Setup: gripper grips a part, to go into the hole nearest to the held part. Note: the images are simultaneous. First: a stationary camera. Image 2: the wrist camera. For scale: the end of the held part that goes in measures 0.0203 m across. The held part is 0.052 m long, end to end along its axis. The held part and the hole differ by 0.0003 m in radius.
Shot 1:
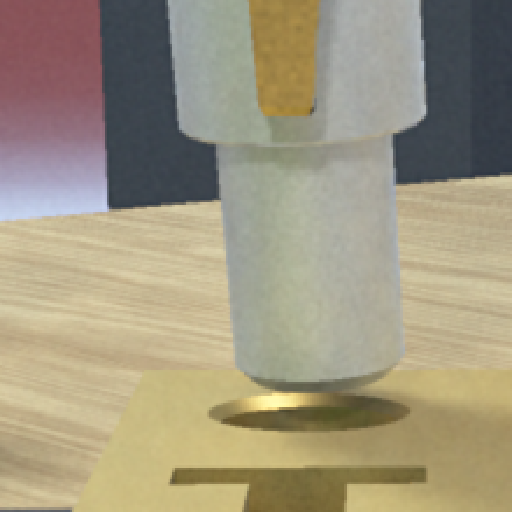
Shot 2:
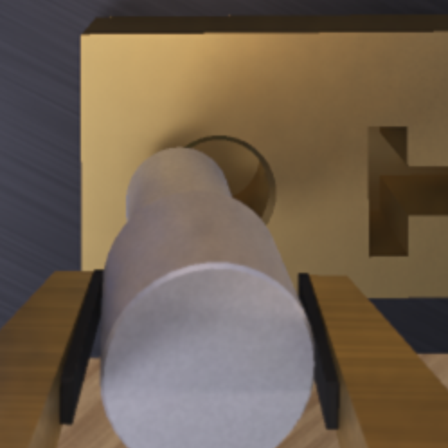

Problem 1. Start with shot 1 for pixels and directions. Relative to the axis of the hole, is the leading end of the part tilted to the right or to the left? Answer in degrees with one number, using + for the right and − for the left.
3

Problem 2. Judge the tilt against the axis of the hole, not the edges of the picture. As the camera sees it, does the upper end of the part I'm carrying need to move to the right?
Yes

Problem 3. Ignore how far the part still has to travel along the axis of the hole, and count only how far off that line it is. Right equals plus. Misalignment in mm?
1.5 mm

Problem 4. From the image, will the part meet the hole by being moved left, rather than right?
Yes

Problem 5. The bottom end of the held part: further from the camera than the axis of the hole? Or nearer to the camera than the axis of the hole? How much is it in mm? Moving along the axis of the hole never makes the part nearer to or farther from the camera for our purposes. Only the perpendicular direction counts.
8.5 mm further

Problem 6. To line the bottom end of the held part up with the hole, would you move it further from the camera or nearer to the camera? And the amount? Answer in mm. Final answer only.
8.5 mm nearer

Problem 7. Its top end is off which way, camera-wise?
Toward the camera.
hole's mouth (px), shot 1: [309, 411]
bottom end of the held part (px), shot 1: [320, 373]
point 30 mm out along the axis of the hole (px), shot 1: [304, 149]
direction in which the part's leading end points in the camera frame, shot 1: [0.04, 0.92, 0.39]
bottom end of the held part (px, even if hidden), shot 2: [176, 193]
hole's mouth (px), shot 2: [218, 193]
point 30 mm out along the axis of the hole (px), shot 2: [225, 266]
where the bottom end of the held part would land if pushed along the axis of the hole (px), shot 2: [177, 188]
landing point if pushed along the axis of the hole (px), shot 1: [321, 398]

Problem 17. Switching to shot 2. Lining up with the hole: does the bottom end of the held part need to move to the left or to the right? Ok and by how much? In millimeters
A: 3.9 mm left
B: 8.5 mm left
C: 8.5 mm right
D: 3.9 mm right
C

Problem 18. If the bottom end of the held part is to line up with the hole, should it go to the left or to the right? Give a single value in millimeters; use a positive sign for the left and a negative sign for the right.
-8.5

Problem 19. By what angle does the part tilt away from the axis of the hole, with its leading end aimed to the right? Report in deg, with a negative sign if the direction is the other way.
-6

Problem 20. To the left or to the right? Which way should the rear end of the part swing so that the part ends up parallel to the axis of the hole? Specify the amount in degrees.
6 degrees left
